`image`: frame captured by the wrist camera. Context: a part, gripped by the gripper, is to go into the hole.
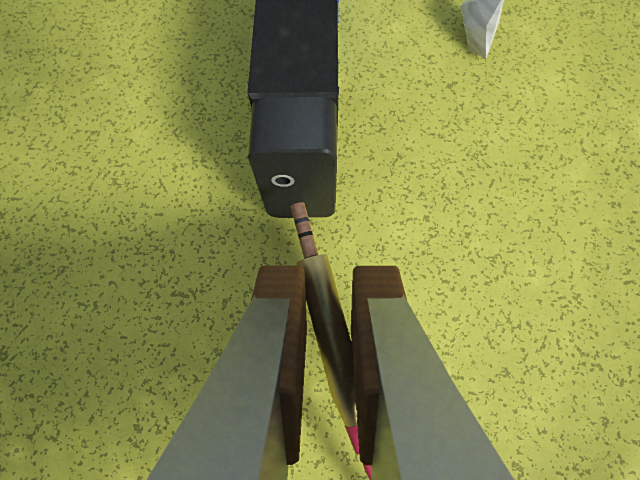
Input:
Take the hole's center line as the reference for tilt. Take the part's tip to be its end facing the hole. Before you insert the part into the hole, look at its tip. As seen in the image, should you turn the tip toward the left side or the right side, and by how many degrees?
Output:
The right side, 16 degrees

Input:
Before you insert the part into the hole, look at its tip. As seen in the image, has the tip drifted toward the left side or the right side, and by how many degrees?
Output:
The left side, 16 degrees

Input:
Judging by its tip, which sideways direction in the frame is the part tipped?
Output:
Left

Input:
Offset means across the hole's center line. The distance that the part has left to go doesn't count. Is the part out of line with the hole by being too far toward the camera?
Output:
Yes

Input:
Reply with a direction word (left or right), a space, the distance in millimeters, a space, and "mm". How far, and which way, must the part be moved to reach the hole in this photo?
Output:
left 3.7 mm

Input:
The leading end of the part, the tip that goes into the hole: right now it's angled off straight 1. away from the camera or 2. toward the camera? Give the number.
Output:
2

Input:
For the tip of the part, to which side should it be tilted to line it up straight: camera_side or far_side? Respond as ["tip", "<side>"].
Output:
["tip", "far_side"]
